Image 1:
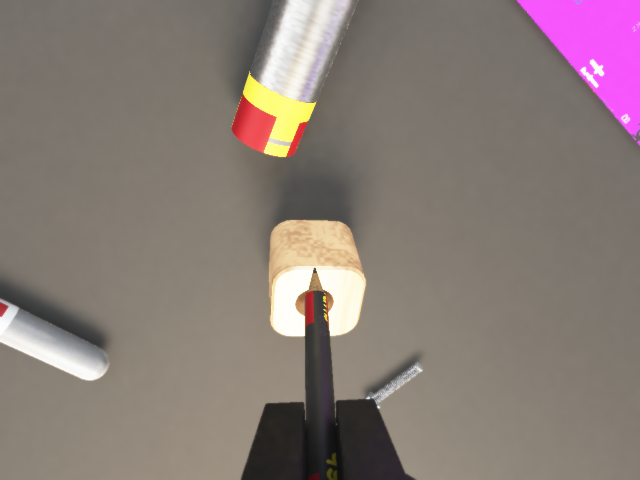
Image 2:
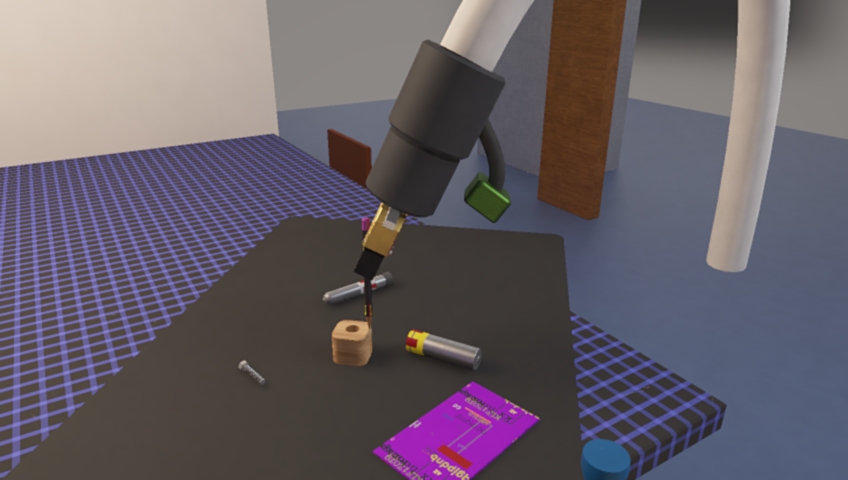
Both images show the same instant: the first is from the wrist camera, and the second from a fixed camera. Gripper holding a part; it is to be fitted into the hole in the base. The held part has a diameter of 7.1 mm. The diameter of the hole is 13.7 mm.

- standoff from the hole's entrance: 0.2 mm
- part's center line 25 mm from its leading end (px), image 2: (368, 305)
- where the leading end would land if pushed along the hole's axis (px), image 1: (314, 268)
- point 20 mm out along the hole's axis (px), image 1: (320, 347)
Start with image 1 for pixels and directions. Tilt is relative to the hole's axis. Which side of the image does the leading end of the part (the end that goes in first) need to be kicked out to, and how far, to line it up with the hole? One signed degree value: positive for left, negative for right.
4°
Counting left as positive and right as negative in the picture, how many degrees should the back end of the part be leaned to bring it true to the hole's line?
-4°
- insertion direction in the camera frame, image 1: [-0.11, -0.58, 0.81]
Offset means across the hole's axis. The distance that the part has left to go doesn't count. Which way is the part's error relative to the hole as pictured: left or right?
Right
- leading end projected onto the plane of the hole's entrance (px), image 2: (369, 329)
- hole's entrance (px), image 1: (314, 303)
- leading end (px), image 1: (314, 268)
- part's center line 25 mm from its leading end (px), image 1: (316, 323)
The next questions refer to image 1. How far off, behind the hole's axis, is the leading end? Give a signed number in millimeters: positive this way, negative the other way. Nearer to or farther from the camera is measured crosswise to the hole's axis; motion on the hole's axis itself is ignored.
-15.7
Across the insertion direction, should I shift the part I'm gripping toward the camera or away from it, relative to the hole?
I should shift it away from the camera.
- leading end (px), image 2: (369, 329)
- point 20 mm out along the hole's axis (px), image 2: (351, 310)
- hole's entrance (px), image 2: (352, 328)
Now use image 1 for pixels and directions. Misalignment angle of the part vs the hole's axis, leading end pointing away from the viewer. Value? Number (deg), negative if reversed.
0
